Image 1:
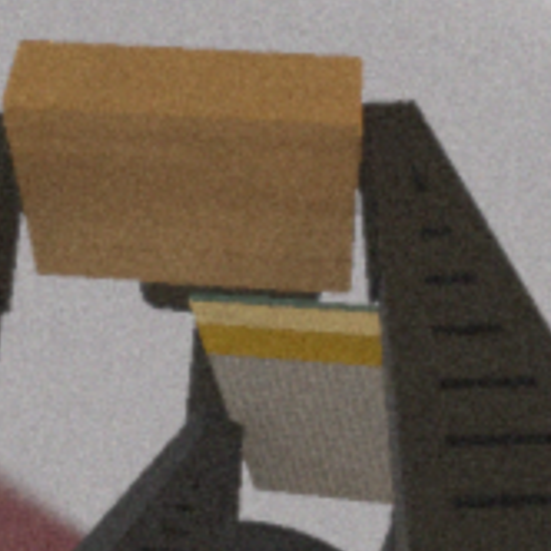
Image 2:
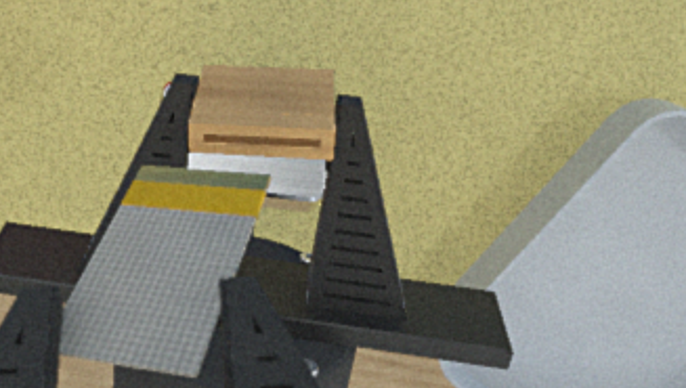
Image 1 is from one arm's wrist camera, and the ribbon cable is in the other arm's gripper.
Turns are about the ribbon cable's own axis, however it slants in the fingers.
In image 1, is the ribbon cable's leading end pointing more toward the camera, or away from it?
Toward
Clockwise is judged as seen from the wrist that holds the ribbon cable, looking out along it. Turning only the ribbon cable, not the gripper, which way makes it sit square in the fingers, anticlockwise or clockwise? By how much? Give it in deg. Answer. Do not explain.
10 deg clockwise
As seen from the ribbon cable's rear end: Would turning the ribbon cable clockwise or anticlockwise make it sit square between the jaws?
Clockwise
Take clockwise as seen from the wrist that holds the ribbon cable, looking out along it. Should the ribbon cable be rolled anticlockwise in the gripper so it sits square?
No
